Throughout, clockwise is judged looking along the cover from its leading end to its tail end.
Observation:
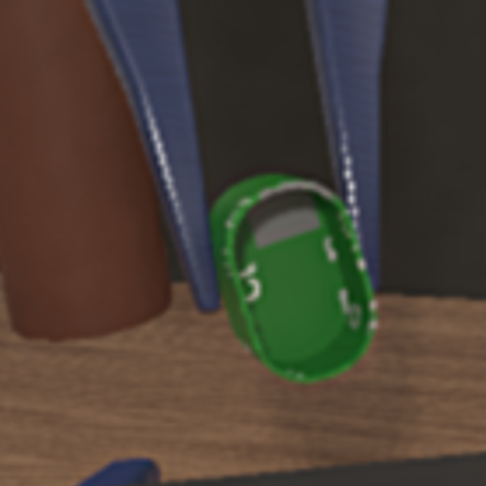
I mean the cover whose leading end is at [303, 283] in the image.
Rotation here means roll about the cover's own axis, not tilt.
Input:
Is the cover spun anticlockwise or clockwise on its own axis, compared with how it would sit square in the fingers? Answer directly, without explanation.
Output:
anticlockwise
